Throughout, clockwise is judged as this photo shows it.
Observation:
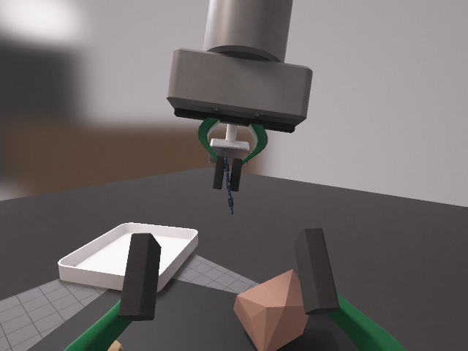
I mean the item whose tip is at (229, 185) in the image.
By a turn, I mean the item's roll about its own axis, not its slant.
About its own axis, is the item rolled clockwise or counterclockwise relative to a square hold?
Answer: Counterclockwise
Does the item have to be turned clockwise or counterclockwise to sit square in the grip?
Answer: Clockwise
